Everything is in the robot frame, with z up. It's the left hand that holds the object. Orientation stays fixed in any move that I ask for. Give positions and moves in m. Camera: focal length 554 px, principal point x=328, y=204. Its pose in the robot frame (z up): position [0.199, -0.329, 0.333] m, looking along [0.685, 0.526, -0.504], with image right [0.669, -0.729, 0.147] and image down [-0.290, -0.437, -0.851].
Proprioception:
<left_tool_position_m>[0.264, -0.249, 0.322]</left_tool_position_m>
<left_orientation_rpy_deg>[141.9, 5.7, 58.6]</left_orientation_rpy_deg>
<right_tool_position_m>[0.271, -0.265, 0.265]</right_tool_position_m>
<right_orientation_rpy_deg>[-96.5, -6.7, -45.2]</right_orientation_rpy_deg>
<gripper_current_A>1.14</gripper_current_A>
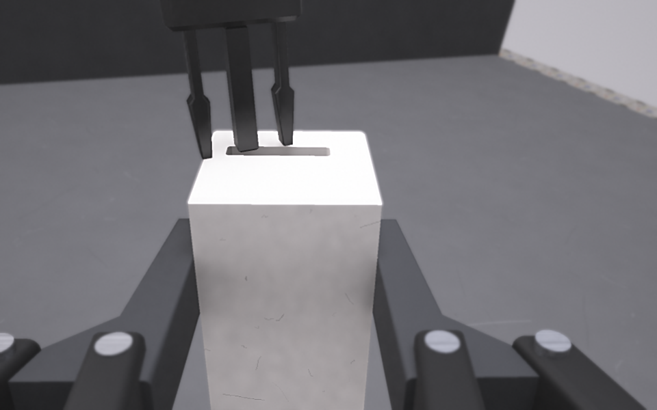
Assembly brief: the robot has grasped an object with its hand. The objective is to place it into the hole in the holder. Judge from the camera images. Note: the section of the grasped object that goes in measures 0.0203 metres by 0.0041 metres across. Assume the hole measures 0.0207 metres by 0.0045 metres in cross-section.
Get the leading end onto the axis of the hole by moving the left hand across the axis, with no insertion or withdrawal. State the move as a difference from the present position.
[0.005, -0.004, 0.001]
